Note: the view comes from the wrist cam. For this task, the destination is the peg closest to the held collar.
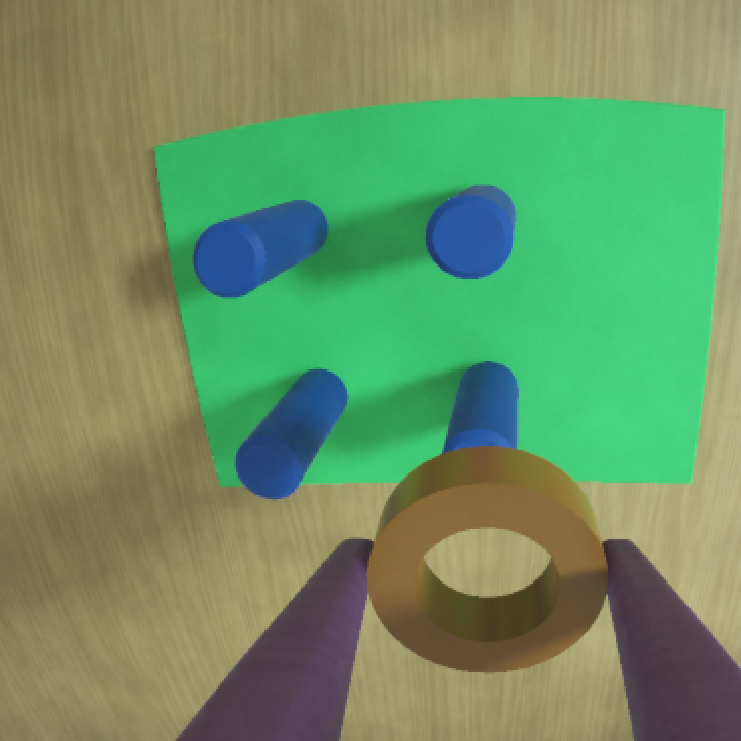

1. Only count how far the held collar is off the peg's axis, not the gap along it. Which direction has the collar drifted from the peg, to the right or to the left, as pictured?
It has drifted to the right.

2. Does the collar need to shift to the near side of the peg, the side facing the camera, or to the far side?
far

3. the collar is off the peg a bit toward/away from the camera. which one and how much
toward, 7 mm

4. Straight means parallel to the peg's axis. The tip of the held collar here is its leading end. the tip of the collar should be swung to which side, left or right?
right

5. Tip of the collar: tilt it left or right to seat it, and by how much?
Right by 3°
